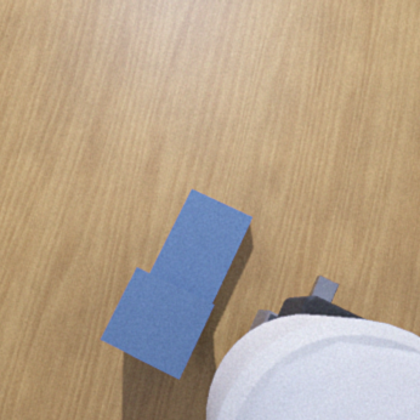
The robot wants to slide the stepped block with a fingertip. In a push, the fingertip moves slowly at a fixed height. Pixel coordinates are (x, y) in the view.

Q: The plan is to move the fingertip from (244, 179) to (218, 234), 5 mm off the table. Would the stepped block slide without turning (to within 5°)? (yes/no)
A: yes
